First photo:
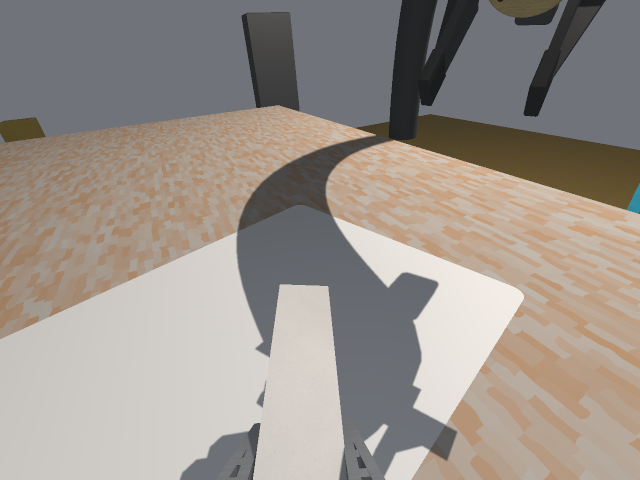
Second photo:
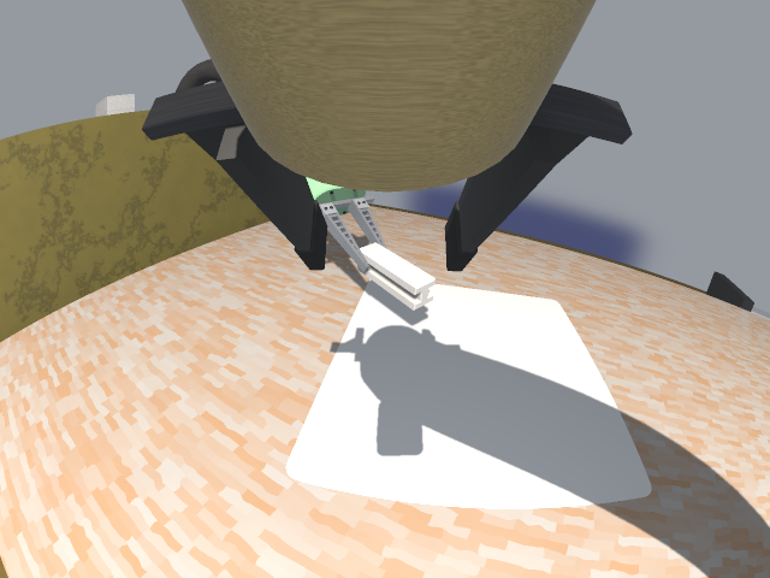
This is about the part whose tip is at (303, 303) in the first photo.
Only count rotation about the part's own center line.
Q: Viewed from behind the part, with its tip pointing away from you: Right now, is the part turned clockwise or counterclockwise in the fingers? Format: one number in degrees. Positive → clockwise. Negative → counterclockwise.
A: +5.9

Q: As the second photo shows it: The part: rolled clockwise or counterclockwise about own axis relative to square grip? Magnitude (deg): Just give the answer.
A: counterclockwise, 5.9°

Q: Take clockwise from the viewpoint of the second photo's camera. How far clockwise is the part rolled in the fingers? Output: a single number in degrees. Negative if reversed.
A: -5.9
